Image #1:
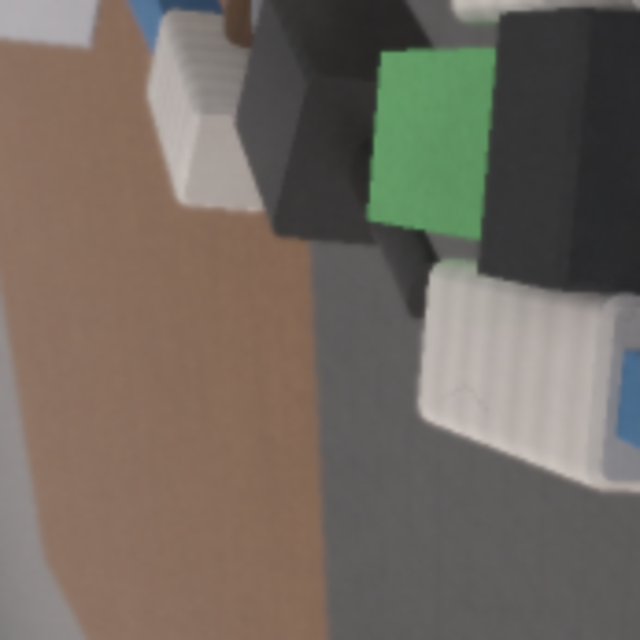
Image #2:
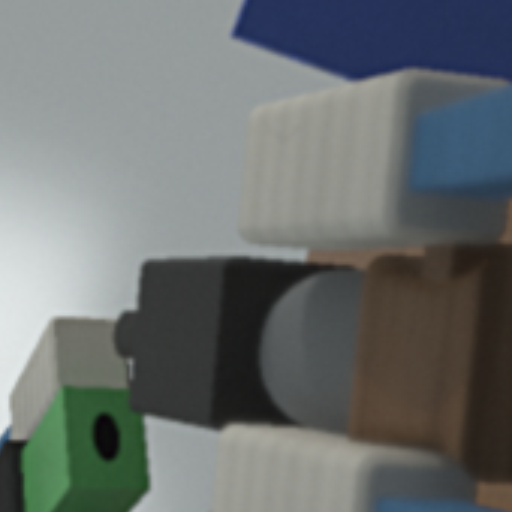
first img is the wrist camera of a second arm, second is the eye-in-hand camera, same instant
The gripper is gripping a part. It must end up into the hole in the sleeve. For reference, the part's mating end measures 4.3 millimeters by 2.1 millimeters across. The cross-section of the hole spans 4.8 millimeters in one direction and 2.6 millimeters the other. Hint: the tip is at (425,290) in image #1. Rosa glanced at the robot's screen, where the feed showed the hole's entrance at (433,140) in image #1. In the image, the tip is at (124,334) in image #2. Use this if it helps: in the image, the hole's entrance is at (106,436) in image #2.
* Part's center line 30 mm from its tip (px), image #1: (318,62)
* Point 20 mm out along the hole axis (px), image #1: (301,131)
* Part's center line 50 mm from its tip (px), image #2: (461,363)
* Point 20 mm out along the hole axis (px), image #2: (178,337)
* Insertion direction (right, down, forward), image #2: [-0.15, 0.37, 0.92]
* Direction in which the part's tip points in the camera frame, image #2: [-0.25, -0.11, 0.96]
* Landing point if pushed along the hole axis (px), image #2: (115,346)
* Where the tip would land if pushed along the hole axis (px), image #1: (445,295)
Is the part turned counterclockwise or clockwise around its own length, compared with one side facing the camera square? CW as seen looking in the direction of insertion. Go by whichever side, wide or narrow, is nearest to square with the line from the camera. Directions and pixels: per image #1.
Counterclockwise
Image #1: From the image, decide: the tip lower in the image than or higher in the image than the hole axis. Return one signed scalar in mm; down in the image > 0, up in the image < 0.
9
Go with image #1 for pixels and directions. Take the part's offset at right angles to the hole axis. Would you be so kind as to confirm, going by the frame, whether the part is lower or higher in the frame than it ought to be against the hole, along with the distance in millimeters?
Lower, 9 mm
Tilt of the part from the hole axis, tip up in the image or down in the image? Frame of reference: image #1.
Down
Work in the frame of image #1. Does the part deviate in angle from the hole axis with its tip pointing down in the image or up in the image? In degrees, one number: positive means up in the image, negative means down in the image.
-28
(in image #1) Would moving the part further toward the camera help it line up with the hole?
Yes
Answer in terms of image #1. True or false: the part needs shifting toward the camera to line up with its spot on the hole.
True
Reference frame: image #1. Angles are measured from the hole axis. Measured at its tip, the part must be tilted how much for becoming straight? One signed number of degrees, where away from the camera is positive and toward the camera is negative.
+4°
